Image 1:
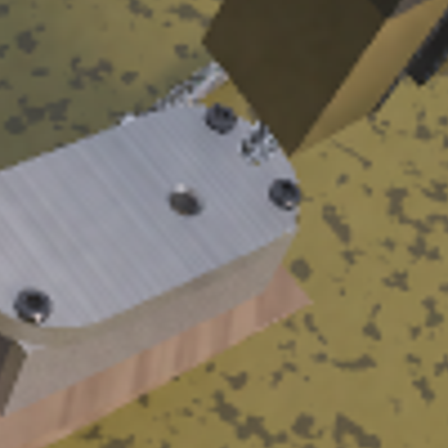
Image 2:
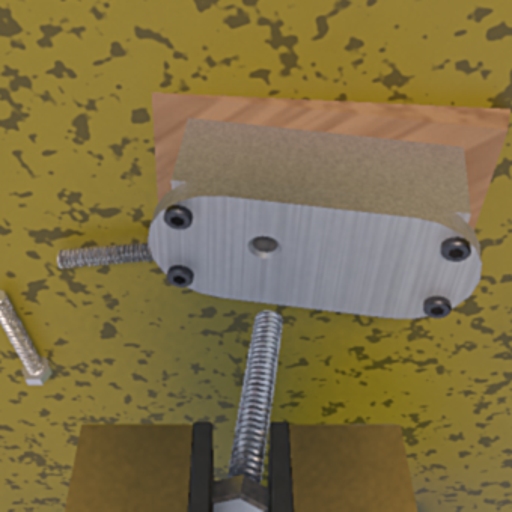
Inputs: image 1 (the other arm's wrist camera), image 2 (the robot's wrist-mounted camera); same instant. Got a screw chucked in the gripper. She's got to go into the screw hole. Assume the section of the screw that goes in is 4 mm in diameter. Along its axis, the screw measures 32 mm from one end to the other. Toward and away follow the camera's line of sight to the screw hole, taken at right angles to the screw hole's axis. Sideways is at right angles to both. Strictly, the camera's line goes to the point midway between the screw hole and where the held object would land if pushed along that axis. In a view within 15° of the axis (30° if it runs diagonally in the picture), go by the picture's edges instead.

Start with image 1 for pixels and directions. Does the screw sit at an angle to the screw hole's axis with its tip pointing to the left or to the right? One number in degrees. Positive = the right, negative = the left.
-11

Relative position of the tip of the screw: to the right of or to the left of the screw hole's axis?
Right

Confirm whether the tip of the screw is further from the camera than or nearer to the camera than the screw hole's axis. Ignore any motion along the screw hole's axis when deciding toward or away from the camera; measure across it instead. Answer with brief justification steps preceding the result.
Image 1: tip at [252, 152], screw hole at [185, 200]
Image 2: tip at [269, 319], screw hole at [264, 247]
Let g be the gap along the axis, d the offset away from image 1's camera, and s the offset to the right in image 1
s ≈ 5.3 mm
In image 1 it looks 9.1 mm out along the axis: 0.69 g + 0.73 d - 0.01 s = 9.1
In image 2 it looks 2.0 mm across the axis (right is positive): -0.82 d - 0.57 s = 2.0
Solving: g = 19.7 mm, d = -6.1 mm
Final answer: Nearer

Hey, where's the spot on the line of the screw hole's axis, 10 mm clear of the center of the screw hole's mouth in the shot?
[206, 153]

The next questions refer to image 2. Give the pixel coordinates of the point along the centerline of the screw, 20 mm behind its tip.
[251, 432]

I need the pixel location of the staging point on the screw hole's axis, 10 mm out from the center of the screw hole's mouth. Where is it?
[258, 295]

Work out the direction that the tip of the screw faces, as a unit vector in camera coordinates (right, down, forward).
[0.14, -0.51, 0.85]

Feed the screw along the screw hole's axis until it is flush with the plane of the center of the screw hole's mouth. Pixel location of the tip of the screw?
[281, 217]

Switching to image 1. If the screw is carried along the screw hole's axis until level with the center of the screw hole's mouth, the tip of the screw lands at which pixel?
[206, 247]

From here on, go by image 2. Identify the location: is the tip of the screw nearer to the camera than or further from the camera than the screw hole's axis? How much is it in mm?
7.9 mm nearer

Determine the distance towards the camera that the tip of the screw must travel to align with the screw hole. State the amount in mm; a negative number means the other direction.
-7.9
